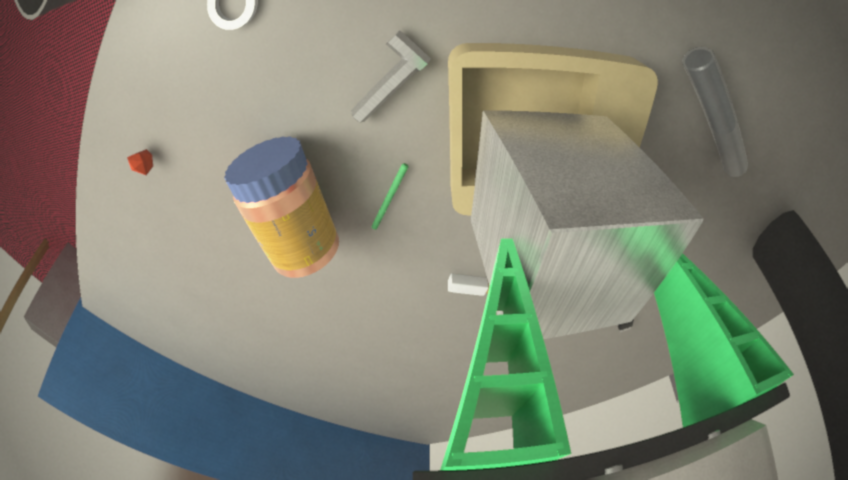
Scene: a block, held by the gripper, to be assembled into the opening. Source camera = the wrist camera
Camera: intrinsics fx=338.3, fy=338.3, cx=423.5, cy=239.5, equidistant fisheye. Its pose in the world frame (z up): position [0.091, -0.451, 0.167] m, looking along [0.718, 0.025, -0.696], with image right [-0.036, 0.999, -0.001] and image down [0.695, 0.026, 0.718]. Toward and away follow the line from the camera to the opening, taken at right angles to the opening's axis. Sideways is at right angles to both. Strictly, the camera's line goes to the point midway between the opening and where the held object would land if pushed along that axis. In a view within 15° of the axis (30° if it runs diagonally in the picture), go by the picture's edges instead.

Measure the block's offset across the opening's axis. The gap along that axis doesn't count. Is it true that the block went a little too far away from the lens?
Yes
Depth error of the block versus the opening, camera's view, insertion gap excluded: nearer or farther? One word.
farther
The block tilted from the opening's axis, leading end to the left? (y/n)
yes
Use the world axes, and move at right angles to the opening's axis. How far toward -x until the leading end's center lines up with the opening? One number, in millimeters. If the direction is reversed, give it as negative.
9
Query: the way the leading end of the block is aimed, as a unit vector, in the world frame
[0.01, -0.10, -0.99]
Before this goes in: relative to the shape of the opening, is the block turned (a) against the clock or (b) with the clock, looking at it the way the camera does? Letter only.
b
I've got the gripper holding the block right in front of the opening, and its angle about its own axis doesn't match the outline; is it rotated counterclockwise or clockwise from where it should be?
It's rotated 3° clockwise from where it should be.
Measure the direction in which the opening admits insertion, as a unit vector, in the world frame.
[0.00, 0.00, -1.00]
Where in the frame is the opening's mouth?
(528,131)
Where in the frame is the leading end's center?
(536,168)
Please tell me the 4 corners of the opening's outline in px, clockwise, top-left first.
(461,67), (600,74), (575,184), (461,186)
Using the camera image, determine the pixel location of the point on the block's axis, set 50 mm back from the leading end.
(581,244)
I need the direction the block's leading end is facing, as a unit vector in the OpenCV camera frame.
[-0.10, -0.71, 0.70]
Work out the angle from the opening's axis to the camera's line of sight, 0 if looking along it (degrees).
32 degrees
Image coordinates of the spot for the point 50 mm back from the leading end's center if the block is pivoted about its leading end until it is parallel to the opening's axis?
(568,246)
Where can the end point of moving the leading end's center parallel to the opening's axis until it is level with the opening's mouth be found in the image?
(527,148)
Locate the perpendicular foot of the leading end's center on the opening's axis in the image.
(538,151)
